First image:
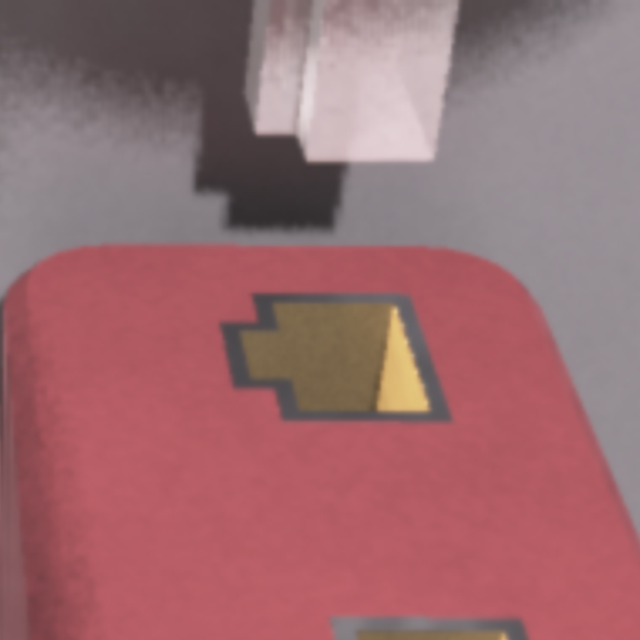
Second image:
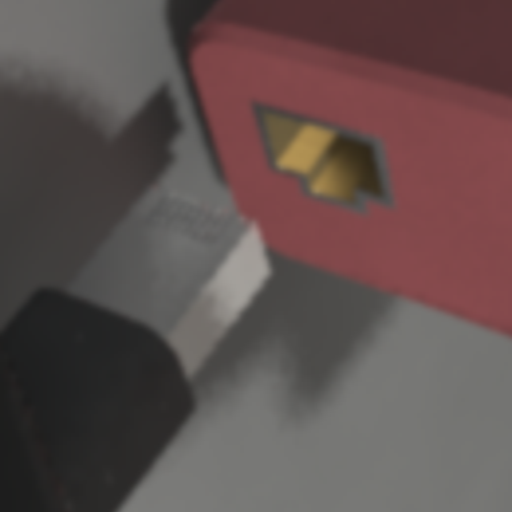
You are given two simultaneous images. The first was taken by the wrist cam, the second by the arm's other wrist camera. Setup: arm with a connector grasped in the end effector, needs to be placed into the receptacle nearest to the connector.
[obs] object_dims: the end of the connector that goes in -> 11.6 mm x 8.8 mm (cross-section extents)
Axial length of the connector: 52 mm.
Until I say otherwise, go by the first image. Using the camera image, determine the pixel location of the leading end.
(352, 116)
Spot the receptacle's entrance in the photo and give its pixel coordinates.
(348, 355)
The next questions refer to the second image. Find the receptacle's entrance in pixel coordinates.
(323, 154)
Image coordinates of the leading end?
(211, 227)
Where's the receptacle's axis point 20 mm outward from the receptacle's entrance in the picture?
(207, 309)
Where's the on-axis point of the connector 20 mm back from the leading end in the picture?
(83, 389)
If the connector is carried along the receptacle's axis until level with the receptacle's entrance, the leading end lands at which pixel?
(275, 143)
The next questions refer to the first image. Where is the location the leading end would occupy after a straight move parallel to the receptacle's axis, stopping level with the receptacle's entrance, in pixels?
(325, 308)
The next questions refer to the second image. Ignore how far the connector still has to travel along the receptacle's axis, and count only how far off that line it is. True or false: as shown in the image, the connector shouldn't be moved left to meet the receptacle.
True
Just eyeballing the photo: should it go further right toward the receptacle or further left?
It should go further right.
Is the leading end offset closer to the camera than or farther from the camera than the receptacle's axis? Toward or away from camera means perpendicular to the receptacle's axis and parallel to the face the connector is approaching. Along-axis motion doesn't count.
farther
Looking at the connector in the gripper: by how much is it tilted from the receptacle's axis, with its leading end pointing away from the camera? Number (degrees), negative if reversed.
-0.4
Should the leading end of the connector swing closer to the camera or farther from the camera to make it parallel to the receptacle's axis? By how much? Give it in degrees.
farther, 0.4 degrees
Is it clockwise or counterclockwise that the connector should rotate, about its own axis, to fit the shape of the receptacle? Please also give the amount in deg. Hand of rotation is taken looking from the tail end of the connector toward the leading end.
0.0 degrees
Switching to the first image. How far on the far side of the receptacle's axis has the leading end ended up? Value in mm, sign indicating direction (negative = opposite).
5
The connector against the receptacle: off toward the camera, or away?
away
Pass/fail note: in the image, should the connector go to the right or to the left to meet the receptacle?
To the right
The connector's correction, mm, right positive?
2 mm
